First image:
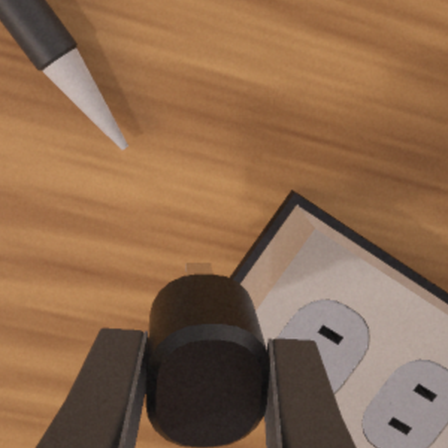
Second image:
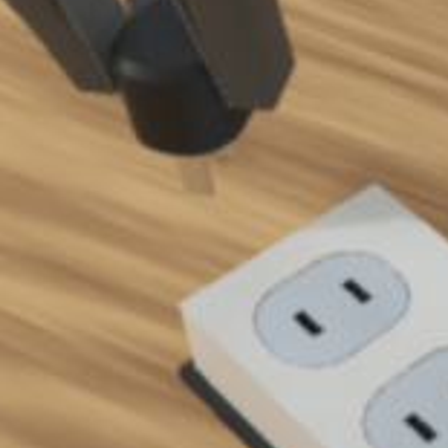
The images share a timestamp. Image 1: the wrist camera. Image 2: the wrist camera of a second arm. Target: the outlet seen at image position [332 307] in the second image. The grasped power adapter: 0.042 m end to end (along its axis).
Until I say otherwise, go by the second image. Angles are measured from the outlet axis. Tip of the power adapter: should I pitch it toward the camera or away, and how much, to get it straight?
Toward, 2°
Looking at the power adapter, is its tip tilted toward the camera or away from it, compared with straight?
away
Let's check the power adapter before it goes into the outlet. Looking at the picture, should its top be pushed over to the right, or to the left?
Right
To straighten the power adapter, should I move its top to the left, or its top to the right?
Top to the right
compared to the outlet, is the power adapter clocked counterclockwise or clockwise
counterclockwise
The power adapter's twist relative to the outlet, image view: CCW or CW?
CCW
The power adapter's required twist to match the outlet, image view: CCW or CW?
CW
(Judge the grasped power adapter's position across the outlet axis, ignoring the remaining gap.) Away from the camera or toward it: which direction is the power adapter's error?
Away from the camera.
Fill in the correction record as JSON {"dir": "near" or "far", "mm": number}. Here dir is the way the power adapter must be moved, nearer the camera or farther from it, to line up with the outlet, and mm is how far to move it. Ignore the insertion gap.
{"dir": "near", "mm": 38}
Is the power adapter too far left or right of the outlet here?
left
